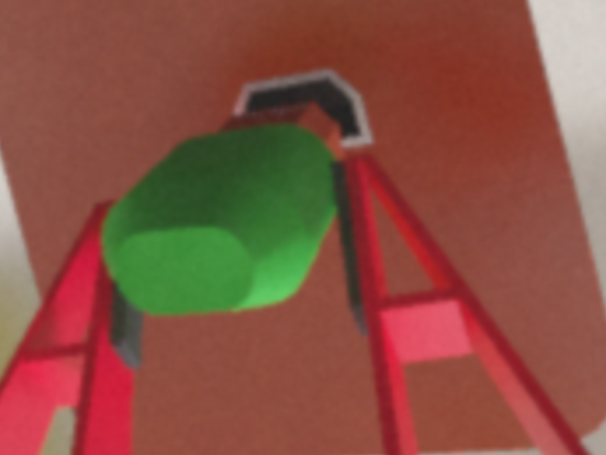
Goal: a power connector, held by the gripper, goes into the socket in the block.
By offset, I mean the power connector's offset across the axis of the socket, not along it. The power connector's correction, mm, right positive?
0.9 mm
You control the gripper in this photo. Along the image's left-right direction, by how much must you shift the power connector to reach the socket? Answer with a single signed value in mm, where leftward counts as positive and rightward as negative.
-0.9 mm
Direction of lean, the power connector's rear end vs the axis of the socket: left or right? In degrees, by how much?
left, 6 degrees
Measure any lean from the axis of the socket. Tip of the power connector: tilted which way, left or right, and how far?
6° to the right
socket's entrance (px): (296, 115)
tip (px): (280, 139)
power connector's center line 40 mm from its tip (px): (188, 263)
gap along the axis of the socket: 9.7 mm
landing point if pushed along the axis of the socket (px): (289, 116)
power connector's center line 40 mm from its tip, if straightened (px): (224, 279)
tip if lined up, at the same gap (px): (288, 138)
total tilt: 6 degrees
